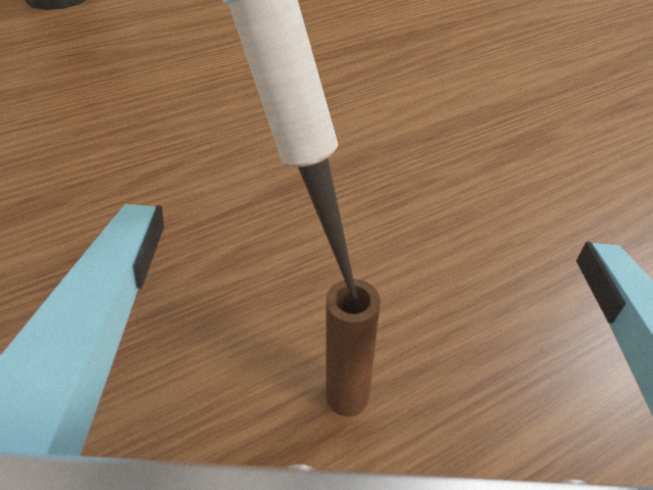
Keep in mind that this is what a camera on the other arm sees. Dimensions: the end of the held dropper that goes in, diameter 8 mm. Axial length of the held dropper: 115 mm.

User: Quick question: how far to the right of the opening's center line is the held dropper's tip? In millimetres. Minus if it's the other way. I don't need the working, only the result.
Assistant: +0.3
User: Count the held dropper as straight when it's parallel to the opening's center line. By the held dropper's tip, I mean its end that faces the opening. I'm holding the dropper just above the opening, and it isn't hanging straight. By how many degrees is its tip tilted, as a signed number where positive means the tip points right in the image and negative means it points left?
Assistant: 17°
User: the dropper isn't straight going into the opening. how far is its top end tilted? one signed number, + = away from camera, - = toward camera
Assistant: +16°
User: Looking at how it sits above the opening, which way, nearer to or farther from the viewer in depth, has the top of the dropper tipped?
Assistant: Away from the viewer
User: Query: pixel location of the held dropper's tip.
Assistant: (354, 296)
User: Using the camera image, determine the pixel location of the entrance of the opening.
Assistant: (353, 299)
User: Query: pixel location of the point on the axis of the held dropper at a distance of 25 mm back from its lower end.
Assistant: (329, 217)
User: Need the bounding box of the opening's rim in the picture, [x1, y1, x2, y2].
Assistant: [335, 285, 370, 314]
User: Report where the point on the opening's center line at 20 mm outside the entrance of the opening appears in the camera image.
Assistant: (356, 249)
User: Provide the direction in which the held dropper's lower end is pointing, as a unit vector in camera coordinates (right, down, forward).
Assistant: [0.27, 0.84, 0.46]
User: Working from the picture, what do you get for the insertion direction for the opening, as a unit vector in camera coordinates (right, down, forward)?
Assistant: [0.00, 0.69, 0.73]
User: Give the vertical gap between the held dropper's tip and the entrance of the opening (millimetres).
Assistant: 0.5 mm
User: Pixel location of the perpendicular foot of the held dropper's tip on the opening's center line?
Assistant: (353, 298)
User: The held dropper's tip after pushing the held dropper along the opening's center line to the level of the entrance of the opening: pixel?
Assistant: (354, 298)
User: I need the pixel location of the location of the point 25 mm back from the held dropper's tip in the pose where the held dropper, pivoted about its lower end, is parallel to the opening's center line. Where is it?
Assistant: (358, 232)
